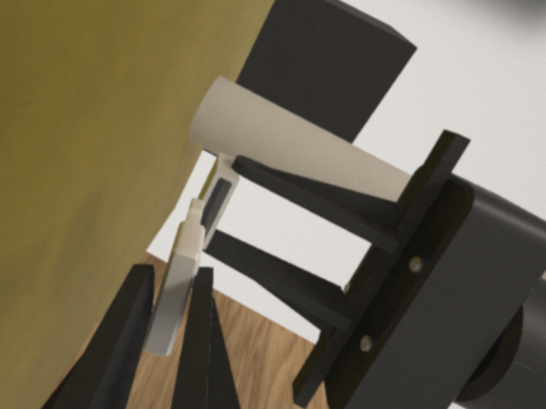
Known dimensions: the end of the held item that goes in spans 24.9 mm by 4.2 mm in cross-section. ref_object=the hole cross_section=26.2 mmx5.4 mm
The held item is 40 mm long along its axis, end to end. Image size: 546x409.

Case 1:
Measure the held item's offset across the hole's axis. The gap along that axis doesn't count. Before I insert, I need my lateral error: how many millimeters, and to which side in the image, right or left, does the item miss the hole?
6.3 mm, left
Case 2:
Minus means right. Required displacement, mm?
-6.3 mm
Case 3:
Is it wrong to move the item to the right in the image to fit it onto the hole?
No
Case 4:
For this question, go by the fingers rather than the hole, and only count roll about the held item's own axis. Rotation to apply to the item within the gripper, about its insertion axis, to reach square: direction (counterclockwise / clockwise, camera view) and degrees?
counterclockwise, 15°
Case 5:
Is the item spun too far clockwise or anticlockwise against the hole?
anticlockwise
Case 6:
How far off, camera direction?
3.3 mm too far from the camera.
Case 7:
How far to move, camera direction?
3.3 mm toward the camera.
